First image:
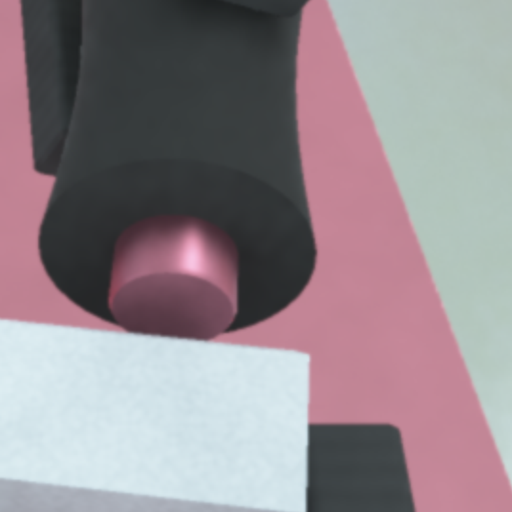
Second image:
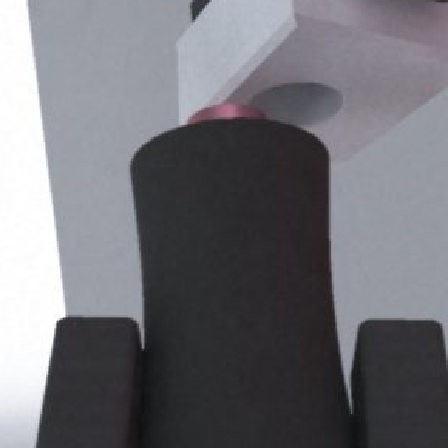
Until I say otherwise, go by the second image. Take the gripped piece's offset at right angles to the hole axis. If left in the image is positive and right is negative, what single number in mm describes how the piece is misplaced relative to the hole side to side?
+9 mm

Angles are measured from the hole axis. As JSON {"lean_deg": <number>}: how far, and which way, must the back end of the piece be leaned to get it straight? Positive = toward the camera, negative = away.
{"lean_deg": -3}

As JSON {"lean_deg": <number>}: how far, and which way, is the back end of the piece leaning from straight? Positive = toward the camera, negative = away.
{"lean_deg": 3}

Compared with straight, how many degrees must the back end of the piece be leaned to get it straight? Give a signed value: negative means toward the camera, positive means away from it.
+3°

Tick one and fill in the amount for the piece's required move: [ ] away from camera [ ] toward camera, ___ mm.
Away from camera, 3 mm
